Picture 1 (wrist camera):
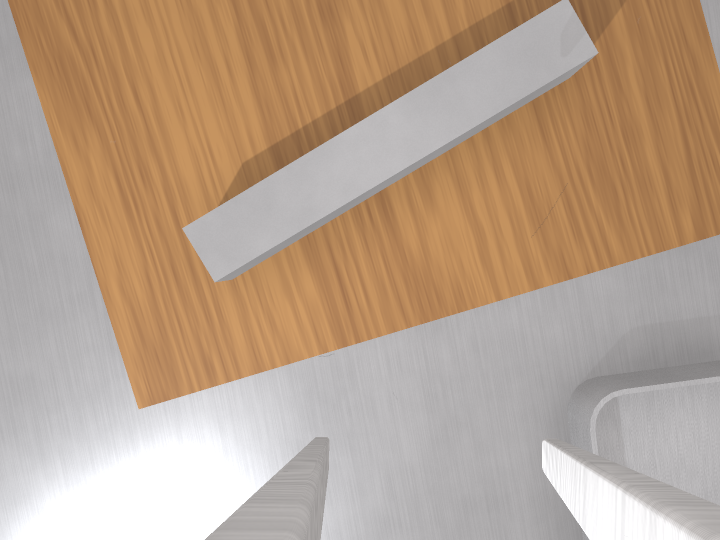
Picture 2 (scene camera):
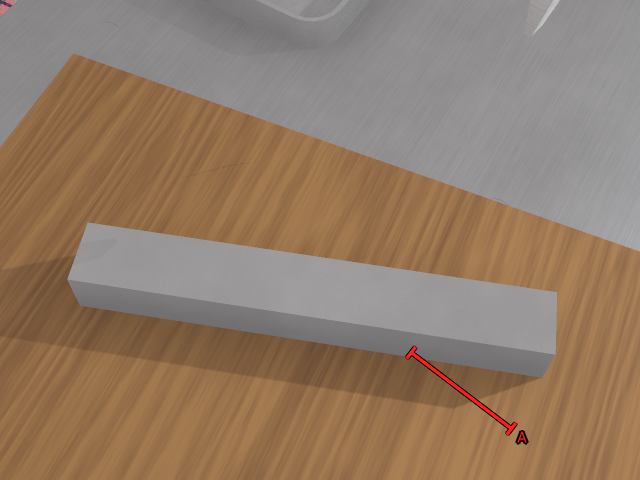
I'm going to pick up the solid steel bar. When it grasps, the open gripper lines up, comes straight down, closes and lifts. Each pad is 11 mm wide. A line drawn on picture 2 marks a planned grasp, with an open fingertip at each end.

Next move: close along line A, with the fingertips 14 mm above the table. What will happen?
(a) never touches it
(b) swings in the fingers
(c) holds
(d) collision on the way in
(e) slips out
d
